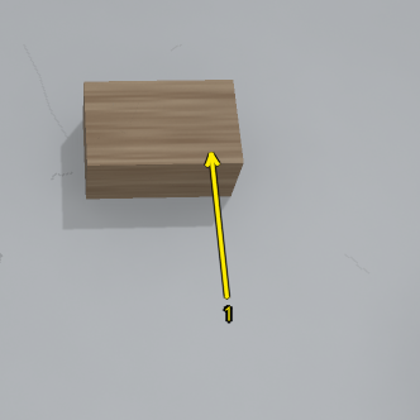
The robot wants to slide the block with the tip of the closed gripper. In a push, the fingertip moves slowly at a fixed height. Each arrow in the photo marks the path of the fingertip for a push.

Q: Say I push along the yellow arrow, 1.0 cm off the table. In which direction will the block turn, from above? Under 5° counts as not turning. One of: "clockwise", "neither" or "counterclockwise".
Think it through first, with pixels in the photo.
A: The push goes from (227, 296) to (211, 154).
In the photo, it goes mostly up.
The center of mass is at (158, 140).
The push's line passes right of the center of mass.
Pushing up, right of the center of mass, turns it counterclockwise.
Answer: counterclockwise
